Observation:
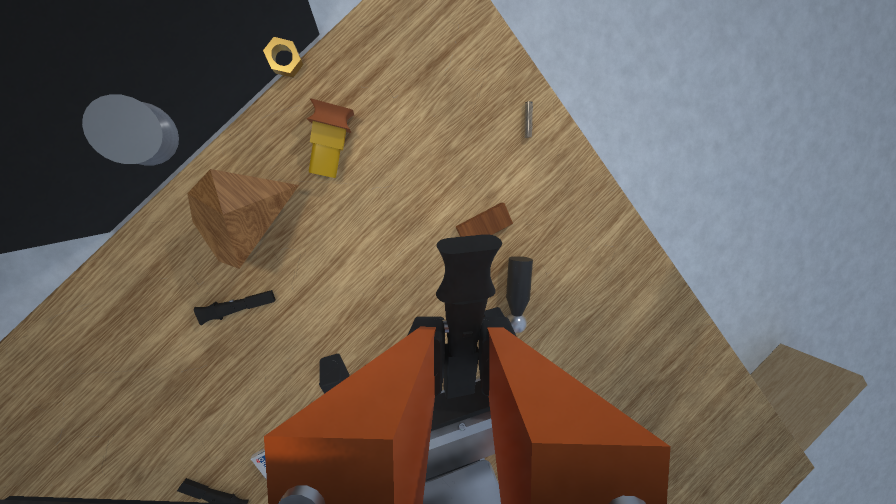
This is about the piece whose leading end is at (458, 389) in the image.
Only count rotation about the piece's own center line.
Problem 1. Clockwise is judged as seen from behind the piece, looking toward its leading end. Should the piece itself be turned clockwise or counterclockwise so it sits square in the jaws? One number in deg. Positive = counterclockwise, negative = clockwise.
-15
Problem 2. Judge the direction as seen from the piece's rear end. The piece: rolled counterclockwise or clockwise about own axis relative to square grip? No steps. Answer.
counterclockwise
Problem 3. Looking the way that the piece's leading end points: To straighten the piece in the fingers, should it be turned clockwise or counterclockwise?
clockwise
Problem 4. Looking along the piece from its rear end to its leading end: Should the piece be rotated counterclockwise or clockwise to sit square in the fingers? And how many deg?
clockwise, 15°
